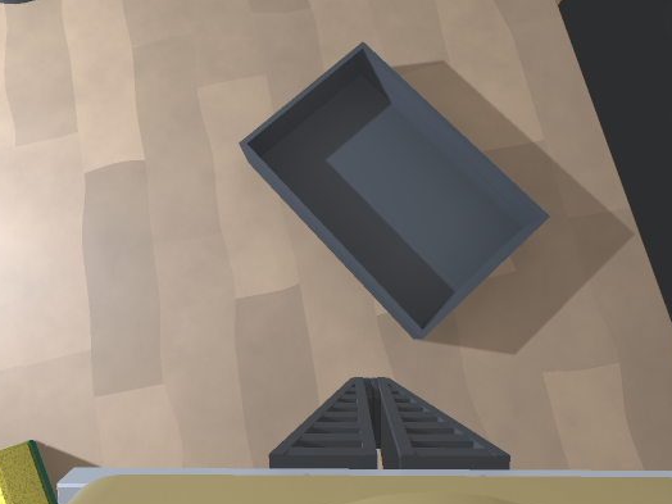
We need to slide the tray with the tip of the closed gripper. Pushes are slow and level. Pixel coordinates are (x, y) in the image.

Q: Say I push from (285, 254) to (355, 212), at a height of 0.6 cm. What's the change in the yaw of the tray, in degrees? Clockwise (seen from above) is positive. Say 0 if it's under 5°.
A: 0
